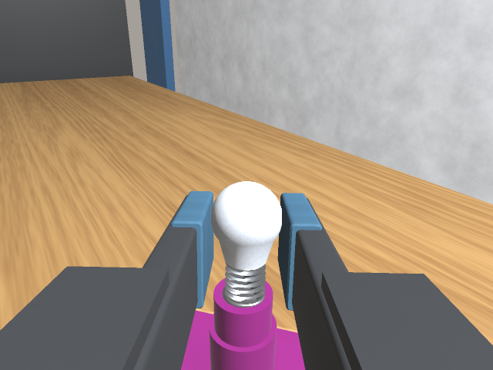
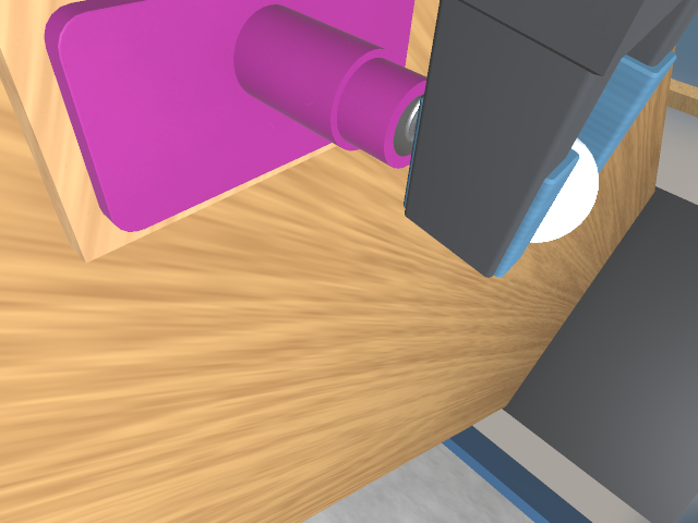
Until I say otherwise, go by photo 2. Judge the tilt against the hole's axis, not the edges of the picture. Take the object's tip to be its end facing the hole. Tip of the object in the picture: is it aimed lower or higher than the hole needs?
higher

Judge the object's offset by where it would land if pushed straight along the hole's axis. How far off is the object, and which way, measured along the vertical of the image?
4 mm toward the top

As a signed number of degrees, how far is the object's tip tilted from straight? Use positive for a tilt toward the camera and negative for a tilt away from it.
+6°

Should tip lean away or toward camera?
away

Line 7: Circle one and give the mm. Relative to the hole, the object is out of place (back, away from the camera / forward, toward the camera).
Forward, toward the camera, 5 mm

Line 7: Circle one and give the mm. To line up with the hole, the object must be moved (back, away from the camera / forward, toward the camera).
Back, away from the camera, 5 mm
